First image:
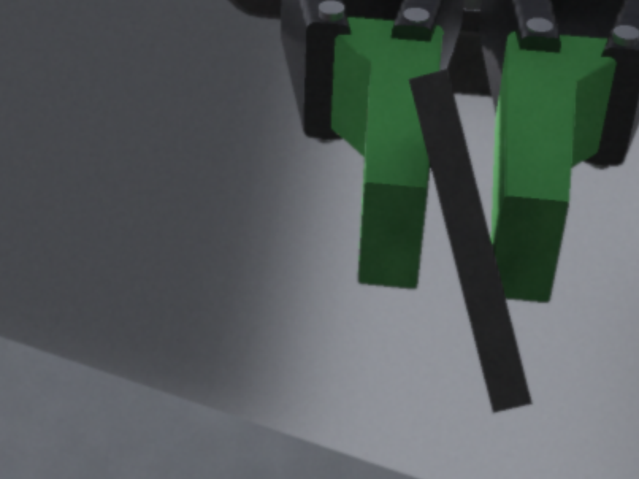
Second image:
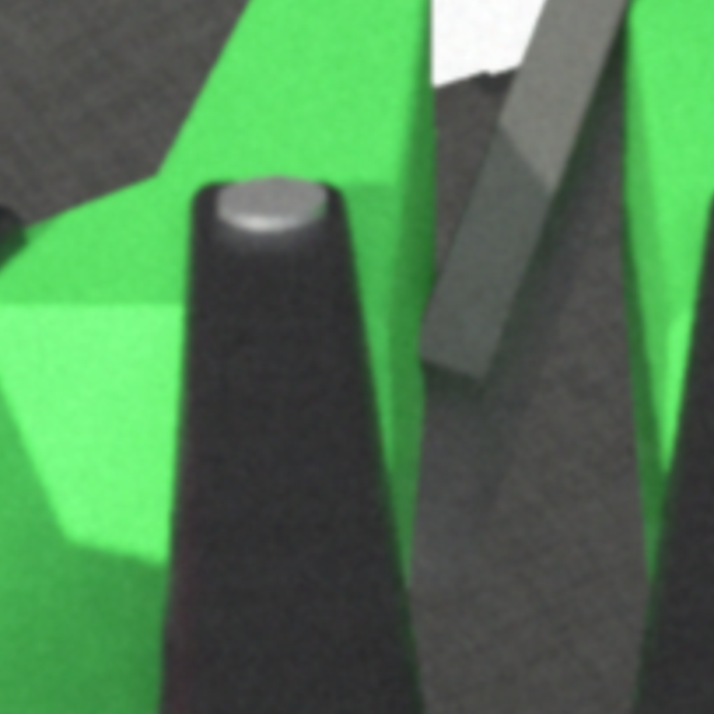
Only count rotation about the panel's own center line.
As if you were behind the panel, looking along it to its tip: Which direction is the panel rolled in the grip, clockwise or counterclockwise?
Clockwise
